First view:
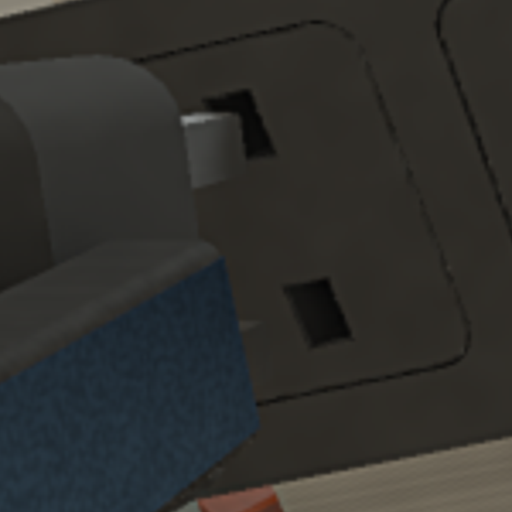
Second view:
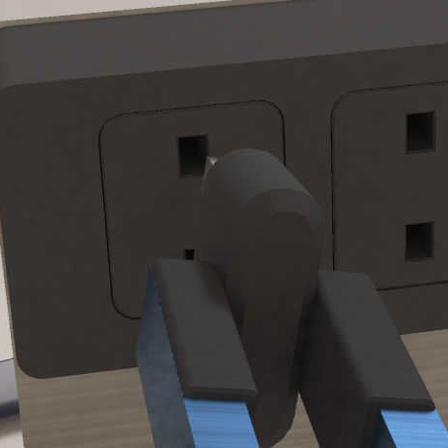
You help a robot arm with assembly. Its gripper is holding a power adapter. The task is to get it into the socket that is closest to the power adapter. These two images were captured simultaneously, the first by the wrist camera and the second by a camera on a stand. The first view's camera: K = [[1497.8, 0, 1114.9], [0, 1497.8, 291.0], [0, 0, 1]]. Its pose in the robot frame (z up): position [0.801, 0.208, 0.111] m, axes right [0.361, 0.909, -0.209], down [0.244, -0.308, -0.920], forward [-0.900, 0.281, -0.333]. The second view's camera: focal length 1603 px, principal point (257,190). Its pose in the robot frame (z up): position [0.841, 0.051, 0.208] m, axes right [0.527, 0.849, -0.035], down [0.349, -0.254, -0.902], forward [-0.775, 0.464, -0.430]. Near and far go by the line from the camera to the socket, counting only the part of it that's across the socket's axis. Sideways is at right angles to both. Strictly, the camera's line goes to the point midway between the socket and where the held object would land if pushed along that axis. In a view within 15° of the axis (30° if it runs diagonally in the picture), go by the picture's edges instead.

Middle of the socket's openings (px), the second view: (196,212)
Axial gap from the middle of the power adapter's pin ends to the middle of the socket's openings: 8.8 mm

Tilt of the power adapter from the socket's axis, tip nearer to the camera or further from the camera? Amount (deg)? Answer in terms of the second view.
5° further

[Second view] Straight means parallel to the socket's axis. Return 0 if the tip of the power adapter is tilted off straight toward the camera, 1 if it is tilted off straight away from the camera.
1

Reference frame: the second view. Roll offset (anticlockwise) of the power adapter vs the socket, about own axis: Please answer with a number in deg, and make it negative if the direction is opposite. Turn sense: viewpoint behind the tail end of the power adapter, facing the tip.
-12

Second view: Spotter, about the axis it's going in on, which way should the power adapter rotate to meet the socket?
Counterclockwise
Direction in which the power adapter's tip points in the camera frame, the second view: [-0.25, -0.30, 0.92]
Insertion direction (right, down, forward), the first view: [0.00, -0.34, 0.94]
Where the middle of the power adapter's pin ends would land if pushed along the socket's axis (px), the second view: (198,212)
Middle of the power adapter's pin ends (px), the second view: (206,234)

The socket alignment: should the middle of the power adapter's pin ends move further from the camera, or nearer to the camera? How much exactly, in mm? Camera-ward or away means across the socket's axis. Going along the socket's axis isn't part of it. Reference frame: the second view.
0.1 mm nearer
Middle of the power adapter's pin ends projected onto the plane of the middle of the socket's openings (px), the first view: (283,222)
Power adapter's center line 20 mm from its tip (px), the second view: (233,275)
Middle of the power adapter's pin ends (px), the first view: (239,247)

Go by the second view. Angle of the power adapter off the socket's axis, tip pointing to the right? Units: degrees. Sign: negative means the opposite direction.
-6
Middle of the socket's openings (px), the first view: (280,222)

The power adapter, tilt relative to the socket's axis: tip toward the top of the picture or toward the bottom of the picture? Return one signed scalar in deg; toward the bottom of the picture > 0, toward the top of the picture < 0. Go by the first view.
5

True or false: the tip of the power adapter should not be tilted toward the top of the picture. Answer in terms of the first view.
False
